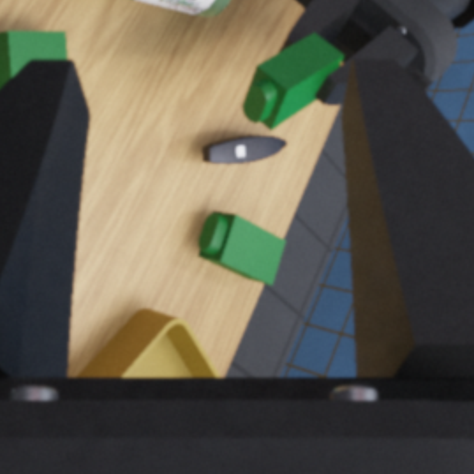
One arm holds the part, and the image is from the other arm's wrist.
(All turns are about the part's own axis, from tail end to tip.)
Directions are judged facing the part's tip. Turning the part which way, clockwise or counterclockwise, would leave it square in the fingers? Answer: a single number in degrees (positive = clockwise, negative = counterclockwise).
6
